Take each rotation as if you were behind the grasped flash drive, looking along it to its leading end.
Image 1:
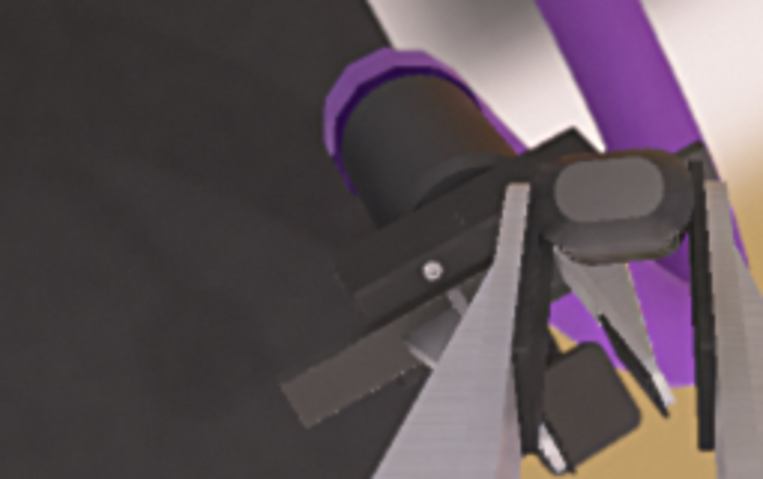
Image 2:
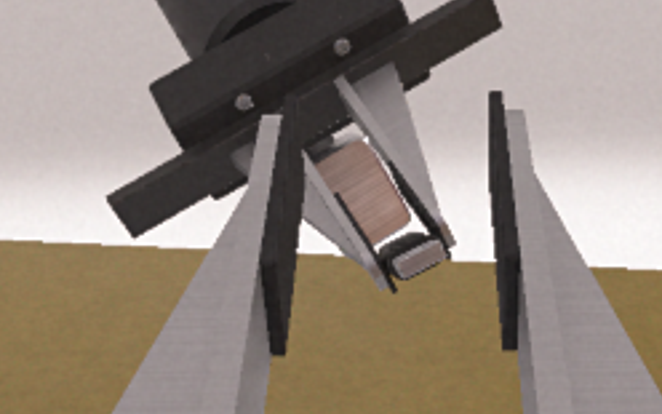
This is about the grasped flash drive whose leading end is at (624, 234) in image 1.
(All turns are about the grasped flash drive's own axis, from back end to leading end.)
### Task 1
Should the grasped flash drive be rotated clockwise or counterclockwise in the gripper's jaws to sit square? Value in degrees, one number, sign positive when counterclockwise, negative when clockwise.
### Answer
-4
